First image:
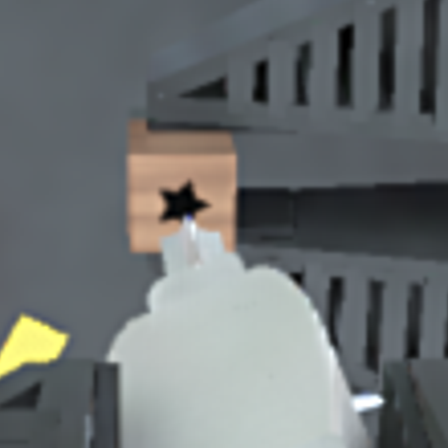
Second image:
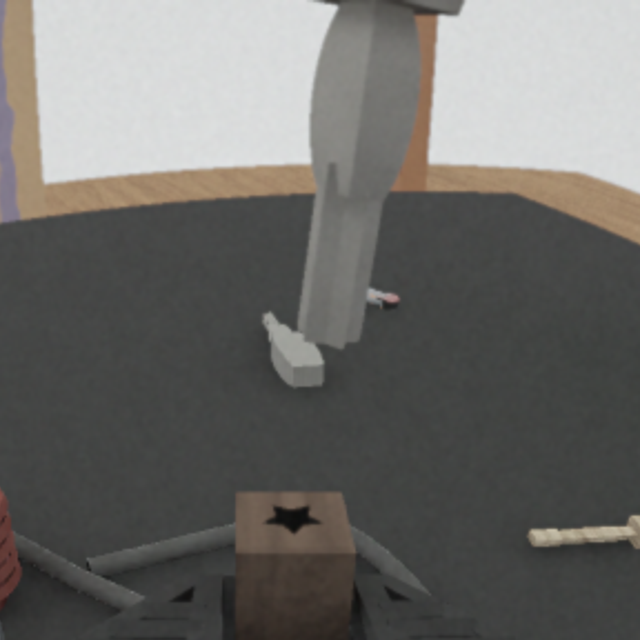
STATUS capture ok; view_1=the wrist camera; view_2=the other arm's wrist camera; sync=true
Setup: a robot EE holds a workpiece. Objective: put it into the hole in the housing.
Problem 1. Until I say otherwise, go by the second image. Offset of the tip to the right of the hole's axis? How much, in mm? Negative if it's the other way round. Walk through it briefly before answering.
Tip at (326,338), hole at (292,518)
Gap along the axis ≈ 21.7 mm
Pushed straight in, it lands at (317,518)
Its miss has a component of 24.8 px right
Scale that way ≈ 8.61 px/mm
Offset = 24.8 / 8.61 = 2.9 mm
Final answer: 2.9
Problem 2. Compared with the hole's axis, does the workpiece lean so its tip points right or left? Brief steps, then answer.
Tip at (326,338)
30 mm back along its center line: (369,50)
If it were straight, that would be at (335,47)
The difference has a component of 33.9 px right
At about 10.64 px/mm, that's 33.9 / 10.64 = 3.2 mm
Its rear end leans asin(3.2 / 30) = 6° that way, so its tip points left
Final answer: Left
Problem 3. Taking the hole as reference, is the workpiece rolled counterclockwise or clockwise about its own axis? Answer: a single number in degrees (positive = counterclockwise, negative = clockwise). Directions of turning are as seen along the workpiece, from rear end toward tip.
23
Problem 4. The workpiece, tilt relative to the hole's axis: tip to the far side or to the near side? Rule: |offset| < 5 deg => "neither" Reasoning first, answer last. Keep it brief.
If it were straight, the workpiece would be seen about 73° from end-on
It's seen about 72° from end-on
Its rear end leans 73 - 72 = 1° to the near side, so its tip points to the far side
Final answer: neither
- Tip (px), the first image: (189,244)
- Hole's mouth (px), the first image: (182,205)
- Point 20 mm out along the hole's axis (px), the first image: (188,262)
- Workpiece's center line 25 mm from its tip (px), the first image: (207,310)
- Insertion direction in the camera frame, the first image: [0.00, -0.41, 0.91]
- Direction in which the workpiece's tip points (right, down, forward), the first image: [-0.03, -0.31, 0.95]
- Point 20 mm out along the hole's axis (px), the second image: (298,353)
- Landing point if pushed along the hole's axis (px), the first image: (182,183)
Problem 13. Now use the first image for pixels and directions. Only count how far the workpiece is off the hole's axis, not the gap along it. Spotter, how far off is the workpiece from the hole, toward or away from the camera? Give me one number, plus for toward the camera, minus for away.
+2.9 mm
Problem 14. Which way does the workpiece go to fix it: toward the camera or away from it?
Away from the camera, 2.9 mm.
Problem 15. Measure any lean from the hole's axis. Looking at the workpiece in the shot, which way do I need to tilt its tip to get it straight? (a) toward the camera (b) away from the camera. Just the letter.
a
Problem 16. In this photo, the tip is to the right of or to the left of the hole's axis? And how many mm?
0.4 mm right
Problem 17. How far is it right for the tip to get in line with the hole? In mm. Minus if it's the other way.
-0.4
